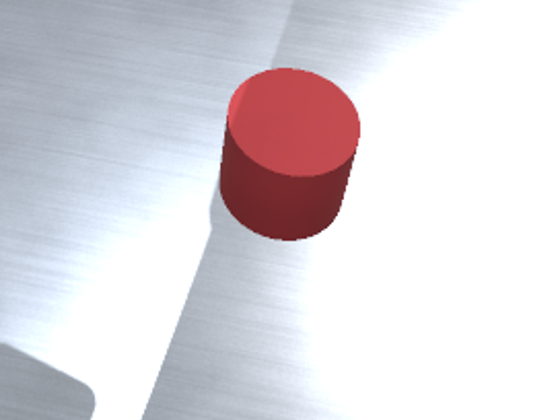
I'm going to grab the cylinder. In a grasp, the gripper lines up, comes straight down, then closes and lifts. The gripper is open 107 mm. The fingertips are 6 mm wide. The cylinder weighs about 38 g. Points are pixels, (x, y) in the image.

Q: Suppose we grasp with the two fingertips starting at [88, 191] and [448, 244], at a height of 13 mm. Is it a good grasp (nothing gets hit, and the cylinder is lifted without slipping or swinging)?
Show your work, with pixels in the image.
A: Way in: clear.
The fingers overlap it by 21 mm from their tips.
They only catch its edge, so the first finger pushes it aside.
Answer: No
